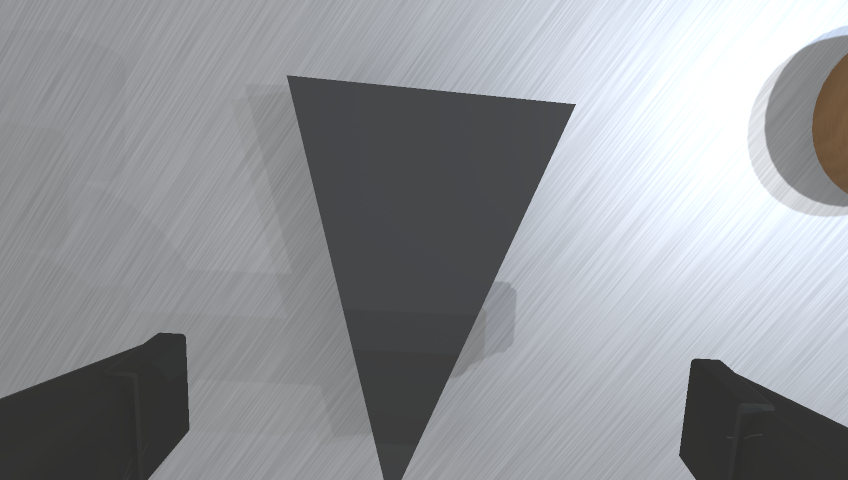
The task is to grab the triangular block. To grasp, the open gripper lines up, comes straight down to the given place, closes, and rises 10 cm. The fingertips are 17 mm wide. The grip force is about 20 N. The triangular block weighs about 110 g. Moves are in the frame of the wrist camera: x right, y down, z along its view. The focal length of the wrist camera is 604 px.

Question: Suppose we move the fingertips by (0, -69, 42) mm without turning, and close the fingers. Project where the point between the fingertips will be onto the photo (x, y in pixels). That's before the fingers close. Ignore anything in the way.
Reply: (430, 90)

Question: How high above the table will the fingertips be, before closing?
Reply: 9 mm

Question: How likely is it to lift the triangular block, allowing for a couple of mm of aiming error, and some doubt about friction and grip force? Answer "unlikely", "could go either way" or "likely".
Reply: likely
